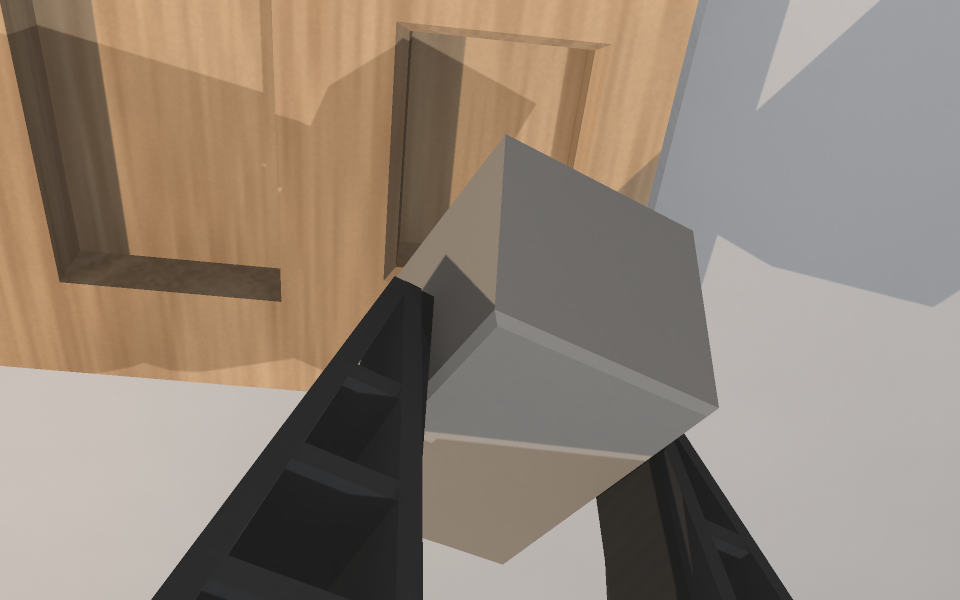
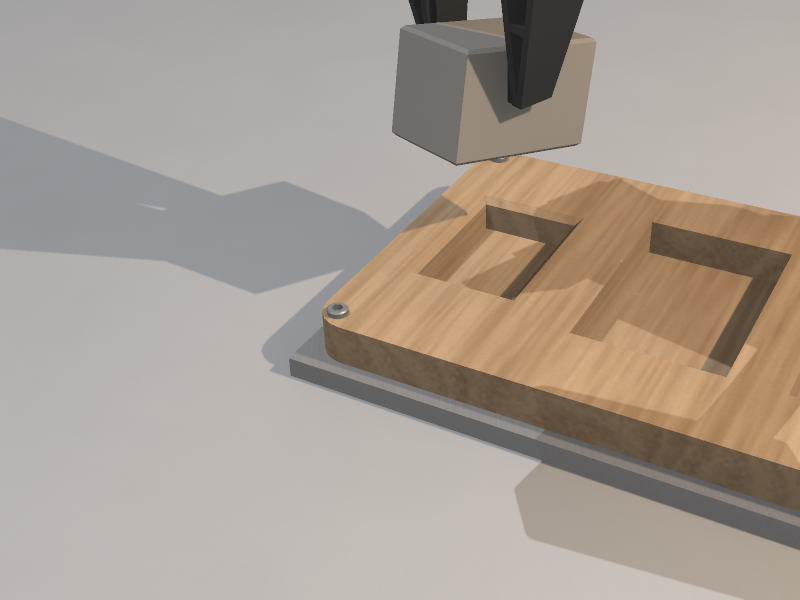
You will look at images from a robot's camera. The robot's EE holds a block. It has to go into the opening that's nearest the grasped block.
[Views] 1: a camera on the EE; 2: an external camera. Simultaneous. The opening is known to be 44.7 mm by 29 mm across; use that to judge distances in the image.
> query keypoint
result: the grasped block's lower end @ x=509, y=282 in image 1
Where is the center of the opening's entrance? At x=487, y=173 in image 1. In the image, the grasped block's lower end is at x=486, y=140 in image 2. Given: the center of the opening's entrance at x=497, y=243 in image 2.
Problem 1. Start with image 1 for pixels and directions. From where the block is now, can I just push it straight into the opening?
Not yet. Swing the block's back end 3 degrees right and 10 degrees closer to the camera, pivoting on its leading end. Turn it 25 degrees counterclockwise, as seen from its back end. Shift the block 3.3 mm left and 1.1 mm farther from the camera. Then push it straight in.

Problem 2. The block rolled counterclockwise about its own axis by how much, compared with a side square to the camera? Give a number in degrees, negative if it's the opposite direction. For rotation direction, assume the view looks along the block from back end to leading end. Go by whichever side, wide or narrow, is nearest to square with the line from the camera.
-30
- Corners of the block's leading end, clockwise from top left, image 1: x=508, y=138, x=681, y=227, x=510, y=390, x=361, y=329
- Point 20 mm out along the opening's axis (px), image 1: x=486, y=238
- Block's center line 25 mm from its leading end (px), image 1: x=502, y=431
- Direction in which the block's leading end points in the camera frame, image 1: [0.06, -0.73, 0.68]
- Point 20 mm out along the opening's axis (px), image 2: x=498, y=182
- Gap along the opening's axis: 32.7 mm
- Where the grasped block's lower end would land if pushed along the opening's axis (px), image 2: x=485, y=243
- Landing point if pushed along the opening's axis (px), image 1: x=506, y=167

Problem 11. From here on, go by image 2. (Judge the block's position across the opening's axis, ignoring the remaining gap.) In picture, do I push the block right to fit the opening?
Yes
